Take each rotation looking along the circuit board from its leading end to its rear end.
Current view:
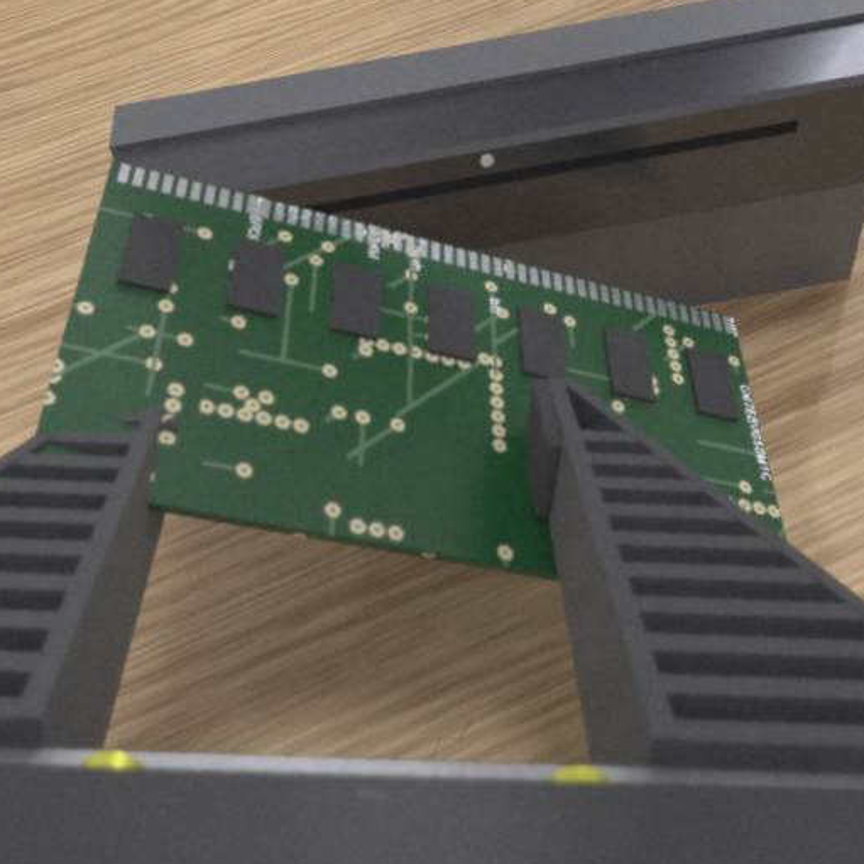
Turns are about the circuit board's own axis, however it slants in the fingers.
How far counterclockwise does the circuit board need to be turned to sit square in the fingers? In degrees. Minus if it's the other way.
-16
